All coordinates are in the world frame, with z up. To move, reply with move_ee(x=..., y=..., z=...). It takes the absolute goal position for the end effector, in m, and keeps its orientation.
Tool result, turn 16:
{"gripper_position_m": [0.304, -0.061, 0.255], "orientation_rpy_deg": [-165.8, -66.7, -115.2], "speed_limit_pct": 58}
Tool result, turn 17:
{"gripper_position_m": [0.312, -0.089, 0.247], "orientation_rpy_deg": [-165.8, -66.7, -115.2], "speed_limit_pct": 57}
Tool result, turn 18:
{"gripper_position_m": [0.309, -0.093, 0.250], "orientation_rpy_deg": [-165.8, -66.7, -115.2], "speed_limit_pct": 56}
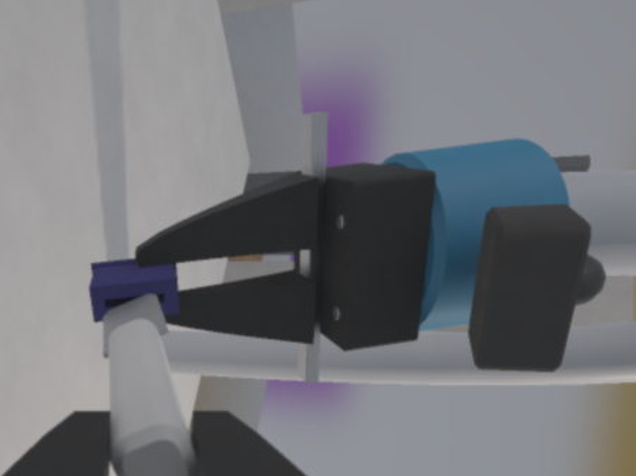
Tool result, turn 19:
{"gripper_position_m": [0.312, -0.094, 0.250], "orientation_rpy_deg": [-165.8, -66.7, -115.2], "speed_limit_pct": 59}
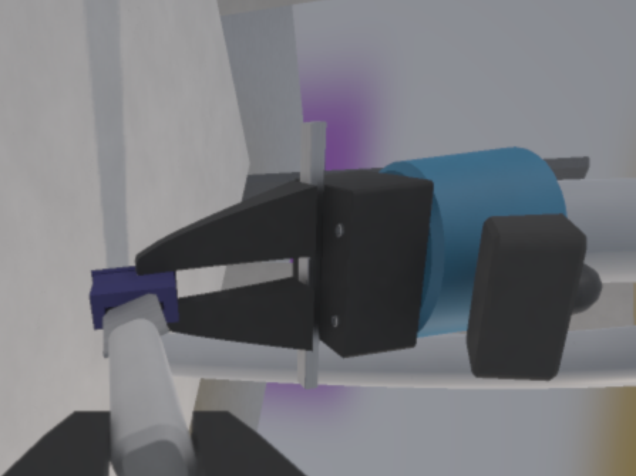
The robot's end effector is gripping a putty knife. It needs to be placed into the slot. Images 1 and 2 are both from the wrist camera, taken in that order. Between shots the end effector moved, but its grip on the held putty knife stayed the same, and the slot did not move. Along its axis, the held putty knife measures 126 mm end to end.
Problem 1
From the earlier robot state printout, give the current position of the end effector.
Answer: [0.312, -0.094, 0.250]
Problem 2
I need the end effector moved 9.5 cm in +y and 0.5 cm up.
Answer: move_ee(x=0.312, y=0.001, z=0.255)
